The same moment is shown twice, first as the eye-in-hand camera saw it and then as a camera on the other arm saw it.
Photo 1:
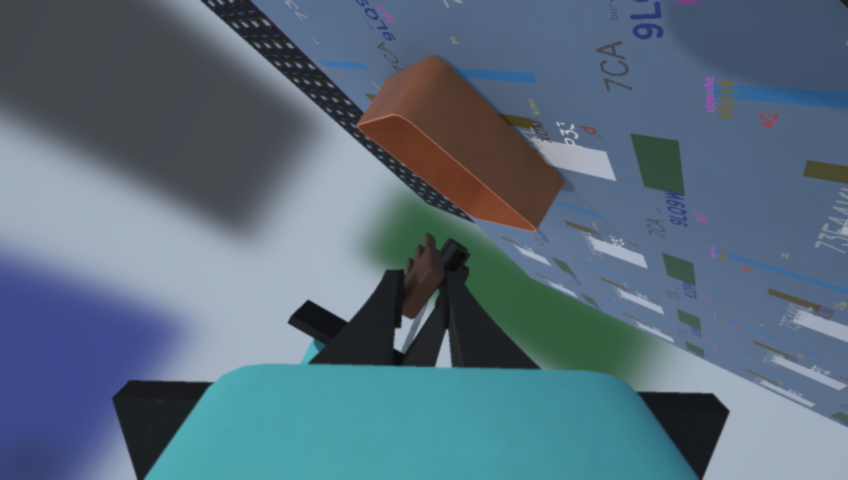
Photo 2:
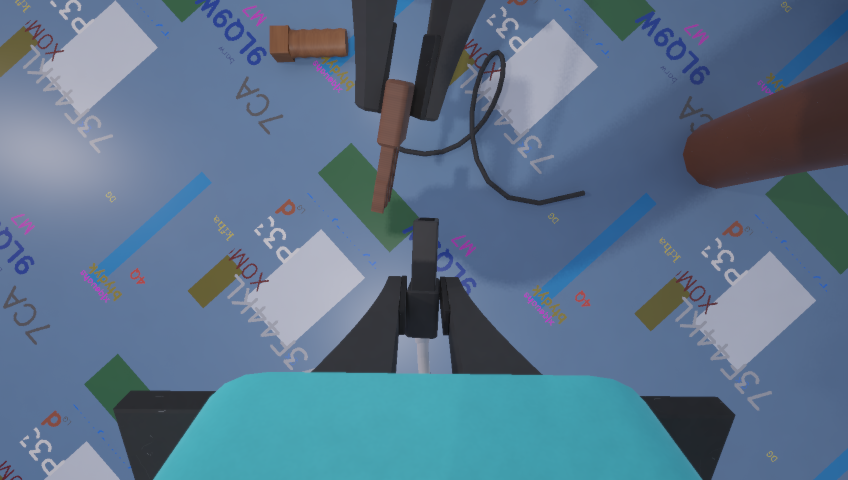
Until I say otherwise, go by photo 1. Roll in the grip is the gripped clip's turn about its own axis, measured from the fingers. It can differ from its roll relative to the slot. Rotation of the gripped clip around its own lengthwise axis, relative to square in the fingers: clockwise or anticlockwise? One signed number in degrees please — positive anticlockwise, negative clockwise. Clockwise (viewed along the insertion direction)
-31
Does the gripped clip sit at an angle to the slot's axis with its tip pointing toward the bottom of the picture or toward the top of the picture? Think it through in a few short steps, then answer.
Tip at [420, 248]
30 mm back along its center line: [421, 277]
If it were straight, that would be at [420, 254]
The difference has a component of 24.0 px toward the bottom of the picture
At about 2.55 px/mm, that's 24.0 / 2.55 = 9.4 mm
Its rear end leans asin(9.4 / 30) = 18° that way, so its tip points toward the top of the picture
Answer: Up
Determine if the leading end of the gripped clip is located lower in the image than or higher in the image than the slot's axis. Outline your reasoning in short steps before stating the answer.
Tip at [420, 248], slot at [450, 269]
Gap along the axis ≈ 4.2 mm
Pushed straight in, it lands at [420, 248]
Its miss has a component of 21.3 px toward the top of the picture
Scale that way ≈ 2.1 px/mm
Offset = 21.3 / 2.1 = 10.1 mm
Answer: Higher
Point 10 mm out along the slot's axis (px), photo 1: [452, 272]
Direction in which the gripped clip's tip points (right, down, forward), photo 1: [-0.01, -0.36, 0.93]
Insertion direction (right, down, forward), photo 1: [-0.01, -0.05, 1.00]
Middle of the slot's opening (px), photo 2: [427, 219]
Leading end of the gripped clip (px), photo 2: [380, 205]
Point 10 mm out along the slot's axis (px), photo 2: [428, 191]
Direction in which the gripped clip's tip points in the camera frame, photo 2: [-0.20, 0.91, 0.37]
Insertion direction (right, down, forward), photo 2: [-0.04, 0.99, 0.11]
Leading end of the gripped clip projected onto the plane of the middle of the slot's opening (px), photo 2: [380, 217]
